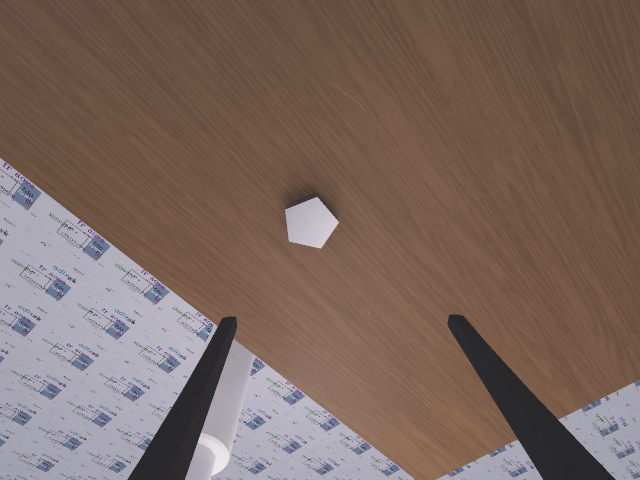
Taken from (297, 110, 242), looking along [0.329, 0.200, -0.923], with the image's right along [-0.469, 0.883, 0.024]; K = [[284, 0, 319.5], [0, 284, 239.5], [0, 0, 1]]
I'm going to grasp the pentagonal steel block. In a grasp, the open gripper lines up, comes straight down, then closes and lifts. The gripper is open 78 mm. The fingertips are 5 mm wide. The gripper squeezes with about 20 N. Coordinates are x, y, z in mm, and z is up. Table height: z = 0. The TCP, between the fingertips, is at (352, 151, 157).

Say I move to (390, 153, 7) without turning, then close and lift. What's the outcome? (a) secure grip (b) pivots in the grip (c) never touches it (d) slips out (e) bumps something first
d

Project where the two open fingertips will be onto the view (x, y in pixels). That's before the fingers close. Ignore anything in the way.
(264, 244) and (351, 243)
